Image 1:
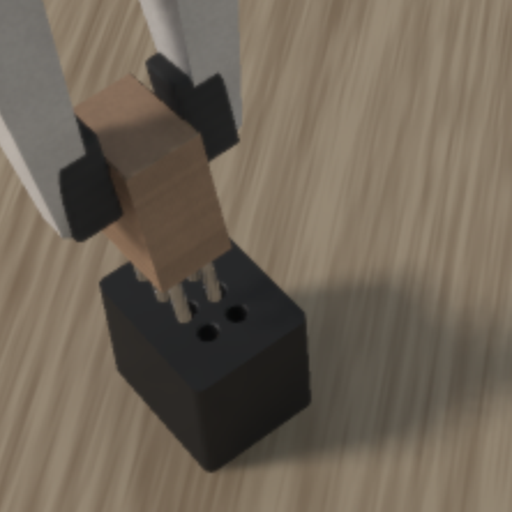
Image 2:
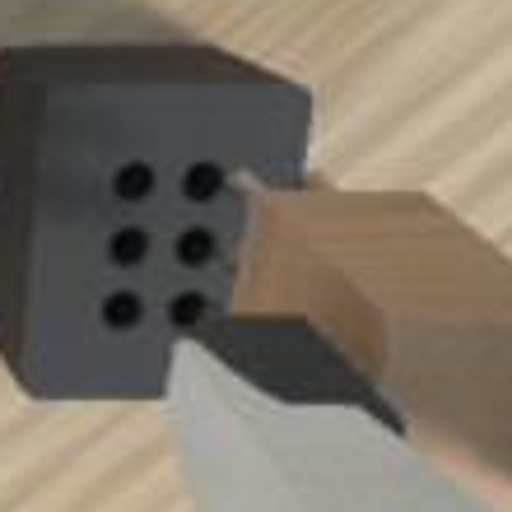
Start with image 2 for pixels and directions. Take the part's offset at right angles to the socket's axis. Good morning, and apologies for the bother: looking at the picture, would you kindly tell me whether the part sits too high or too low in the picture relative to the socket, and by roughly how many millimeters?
Too high, by 2.0 mm
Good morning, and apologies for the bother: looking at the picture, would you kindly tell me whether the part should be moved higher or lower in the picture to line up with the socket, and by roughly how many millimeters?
Lower, by 2.0 mm
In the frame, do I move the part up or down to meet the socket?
down
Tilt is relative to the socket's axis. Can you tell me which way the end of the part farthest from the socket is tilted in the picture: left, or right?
Right
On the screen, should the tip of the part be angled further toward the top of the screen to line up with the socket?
No
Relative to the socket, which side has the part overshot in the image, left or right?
Right
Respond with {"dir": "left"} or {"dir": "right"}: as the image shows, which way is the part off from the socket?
{"dir": "right"}
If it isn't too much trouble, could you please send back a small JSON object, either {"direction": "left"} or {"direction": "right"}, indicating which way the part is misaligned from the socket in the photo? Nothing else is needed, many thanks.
{"direction": "right"}
